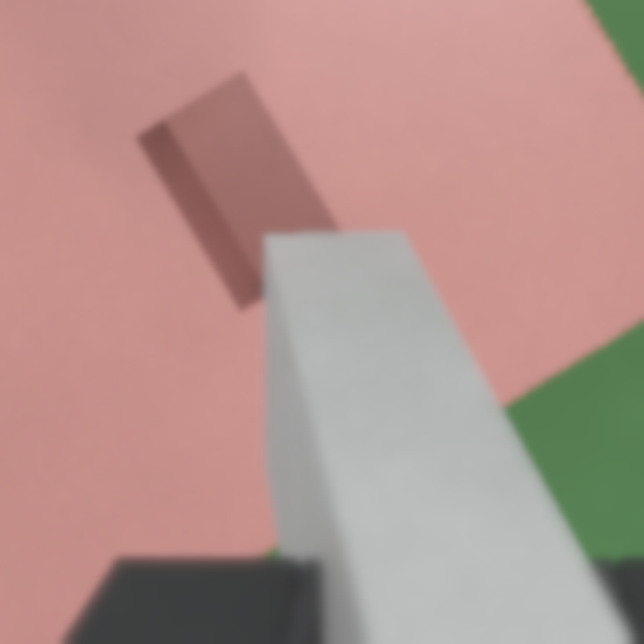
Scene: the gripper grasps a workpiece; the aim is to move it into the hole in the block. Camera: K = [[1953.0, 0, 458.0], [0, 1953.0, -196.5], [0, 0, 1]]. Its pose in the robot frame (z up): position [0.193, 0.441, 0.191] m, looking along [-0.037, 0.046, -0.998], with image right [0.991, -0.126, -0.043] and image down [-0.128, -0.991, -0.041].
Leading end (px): (333,344)
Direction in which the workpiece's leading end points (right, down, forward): [-0.16, -0.02, 0.99]
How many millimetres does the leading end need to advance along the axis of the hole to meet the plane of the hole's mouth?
Hard to tell when looking along the axis: probably 10 to 28 mm. A side view would settle it.
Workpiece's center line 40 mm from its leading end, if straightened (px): (250,528)
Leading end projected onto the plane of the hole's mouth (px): (360,285)
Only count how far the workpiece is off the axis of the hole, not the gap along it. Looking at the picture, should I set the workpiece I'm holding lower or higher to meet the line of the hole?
higher
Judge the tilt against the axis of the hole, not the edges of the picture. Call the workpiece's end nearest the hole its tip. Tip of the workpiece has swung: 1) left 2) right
1
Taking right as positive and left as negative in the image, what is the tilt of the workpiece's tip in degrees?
-12°
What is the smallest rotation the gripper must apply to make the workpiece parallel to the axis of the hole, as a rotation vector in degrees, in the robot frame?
[-5, -11, 0]
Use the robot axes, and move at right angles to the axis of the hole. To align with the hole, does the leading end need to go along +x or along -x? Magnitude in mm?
-x, 8.8 mm
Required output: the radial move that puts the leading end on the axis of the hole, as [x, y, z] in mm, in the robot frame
[-8.8, 8.8, 0.0]
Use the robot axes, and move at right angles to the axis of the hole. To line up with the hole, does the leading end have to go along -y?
No
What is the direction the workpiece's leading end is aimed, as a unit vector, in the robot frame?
[-0.19, 0.09, -0.98]
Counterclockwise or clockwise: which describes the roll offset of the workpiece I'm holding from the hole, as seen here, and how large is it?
Clockwise, 32°.
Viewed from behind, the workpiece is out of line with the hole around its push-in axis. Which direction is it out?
Clockwise
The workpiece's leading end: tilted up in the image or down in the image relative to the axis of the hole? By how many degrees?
Up, 4°
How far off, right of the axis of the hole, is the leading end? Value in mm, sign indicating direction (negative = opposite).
9.8
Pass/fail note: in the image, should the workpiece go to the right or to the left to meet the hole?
To the left
